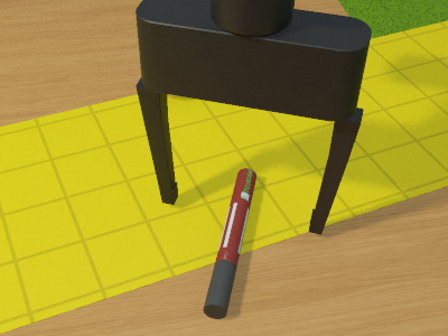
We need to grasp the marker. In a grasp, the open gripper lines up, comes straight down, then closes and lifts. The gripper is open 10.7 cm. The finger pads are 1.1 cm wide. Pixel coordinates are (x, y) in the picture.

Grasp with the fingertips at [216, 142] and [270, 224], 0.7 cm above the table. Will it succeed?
No.
